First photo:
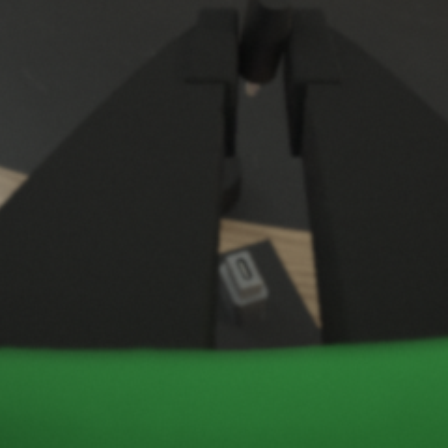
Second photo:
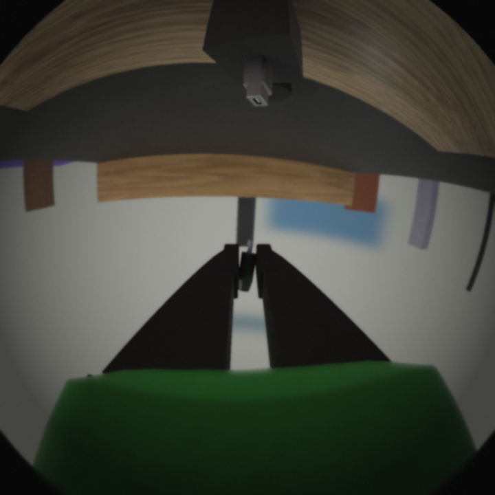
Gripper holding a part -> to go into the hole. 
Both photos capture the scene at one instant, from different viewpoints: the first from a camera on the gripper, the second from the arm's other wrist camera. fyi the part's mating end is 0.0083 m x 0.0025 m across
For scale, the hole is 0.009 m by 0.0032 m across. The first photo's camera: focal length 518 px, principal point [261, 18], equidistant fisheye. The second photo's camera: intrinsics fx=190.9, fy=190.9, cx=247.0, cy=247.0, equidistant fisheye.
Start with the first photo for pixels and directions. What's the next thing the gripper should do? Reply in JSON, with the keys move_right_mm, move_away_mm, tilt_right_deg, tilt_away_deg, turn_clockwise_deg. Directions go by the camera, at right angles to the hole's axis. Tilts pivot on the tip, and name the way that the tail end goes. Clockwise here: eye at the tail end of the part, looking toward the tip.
{"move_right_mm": 0.7, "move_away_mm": -1.6, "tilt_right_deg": -7, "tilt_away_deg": 16, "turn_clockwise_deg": -22}
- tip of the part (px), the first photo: [252, 80]
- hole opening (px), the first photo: [244, 268]
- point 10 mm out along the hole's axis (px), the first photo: [245, 252]
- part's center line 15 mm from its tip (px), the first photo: [262, 38]
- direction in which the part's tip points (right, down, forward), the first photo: [-0.16, 0.66, 0.73]
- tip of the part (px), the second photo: [250, 240]
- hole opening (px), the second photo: [257, 101]
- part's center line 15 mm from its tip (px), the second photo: [247, 266]
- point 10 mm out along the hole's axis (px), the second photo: [256, 117]
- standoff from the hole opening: 77.3 mm
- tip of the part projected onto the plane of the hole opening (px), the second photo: [258, 102]
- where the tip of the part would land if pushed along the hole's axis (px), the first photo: [242, 264]
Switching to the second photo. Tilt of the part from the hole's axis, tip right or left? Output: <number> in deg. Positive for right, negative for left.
5.1
